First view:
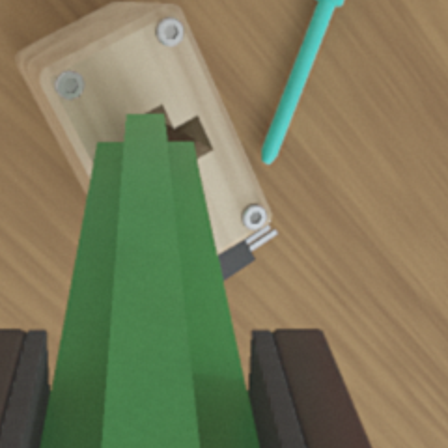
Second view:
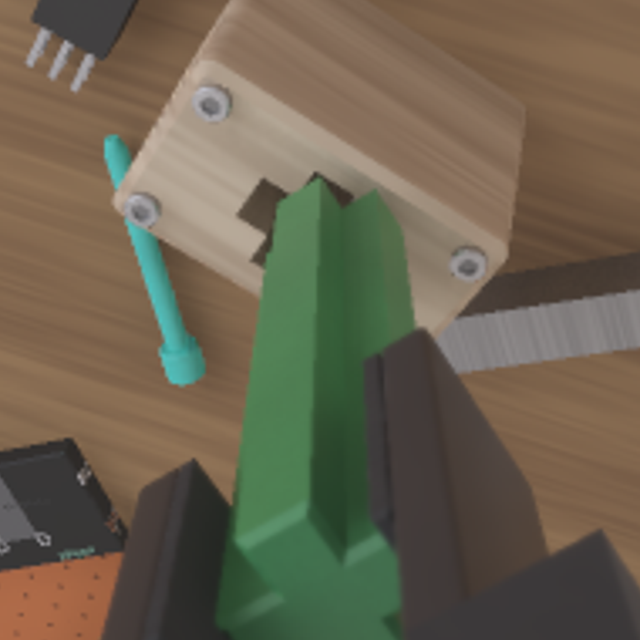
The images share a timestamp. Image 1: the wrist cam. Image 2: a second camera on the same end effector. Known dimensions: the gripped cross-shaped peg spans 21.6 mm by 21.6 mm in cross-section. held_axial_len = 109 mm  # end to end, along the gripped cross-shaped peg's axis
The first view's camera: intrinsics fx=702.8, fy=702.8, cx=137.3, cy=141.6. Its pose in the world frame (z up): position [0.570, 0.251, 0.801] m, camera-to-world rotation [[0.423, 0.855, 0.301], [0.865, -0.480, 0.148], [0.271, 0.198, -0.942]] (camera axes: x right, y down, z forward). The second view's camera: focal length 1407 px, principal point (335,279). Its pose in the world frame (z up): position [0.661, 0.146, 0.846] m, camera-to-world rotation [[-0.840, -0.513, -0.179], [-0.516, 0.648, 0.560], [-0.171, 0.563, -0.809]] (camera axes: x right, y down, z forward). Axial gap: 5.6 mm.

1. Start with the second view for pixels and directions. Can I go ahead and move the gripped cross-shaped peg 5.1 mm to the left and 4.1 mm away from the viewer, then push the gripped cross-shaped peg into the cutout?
No. Swing the gripped cross-shaped peg's rear end 5° to the left and 17° away from the viewer, pivoting on its leading end. Roll it 25° anticlockwise, as seen from its rear end. Then make that move, and guide it straight in.
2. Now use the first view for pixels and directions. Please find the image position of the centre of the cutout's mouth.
(164,155)
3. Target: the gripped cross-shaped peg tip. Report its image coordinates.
(145,158)
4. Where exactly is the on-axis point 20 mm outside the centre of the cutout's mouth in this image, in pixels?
(194,176)
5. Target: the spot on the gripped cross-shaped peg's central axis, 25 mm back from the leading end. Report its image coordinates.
(145,203)
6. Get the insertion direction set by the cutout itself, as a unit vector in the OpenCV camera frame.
[-0.27, -0.20, 0.94]
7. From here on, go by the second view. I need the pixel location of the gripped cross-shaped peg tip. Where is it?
(334,240)
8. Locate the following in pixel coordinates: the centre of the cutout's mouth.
(305,231)
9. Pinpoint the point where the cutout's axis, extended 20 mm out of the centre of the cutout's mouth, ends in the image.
(281,298)
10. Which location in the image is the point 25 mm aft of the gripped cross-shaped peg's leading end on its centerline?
(333,293)
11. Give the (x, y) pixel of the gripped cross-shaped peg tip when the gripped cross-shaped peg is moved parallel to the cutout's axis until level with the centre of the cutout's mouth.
(339,222)
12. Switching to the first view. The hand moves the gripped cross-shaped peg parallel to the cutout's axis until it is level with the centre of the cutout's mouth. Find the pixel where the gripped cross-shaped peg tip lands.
(138,152)
